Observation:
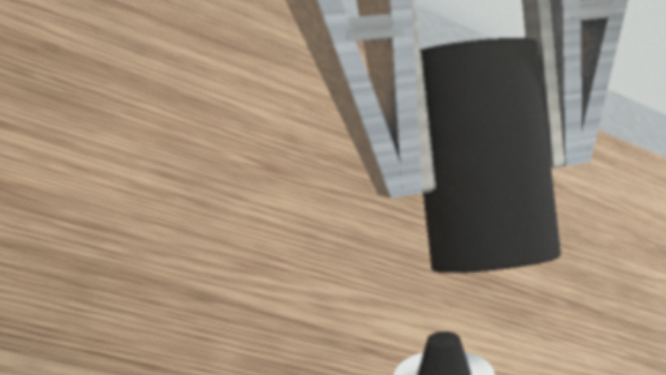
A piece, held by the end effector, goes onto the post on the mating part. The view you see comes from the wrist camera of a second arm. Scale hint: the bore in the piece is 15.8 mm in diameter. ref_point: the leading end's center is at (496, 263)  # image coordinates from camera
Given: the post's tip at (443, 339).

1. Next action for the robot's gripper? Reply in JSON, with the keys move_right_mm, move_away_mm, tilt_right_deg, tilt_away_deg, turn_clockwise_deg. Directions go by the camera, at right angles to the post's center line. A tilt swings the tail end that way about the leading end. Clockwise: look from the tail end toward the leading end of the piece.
{"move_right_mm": -7.1, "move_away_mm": -11.0, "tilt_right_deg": 6, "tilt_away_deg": -18, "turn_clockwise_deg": 0}

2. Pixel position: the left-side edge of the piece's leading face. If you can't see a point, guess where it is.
(431, 270)

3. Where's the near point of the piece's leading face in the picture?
(495, 271)

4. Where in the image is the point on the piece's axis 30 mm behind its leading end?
(472, 50)

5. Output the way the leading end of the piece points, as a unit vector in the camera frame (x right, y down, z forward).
[0.11, 0.99, -0.01]

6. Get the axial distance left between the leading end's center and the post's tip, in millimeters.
6 mm

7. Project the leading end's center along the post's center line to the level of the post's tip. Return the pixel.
(496, 301)
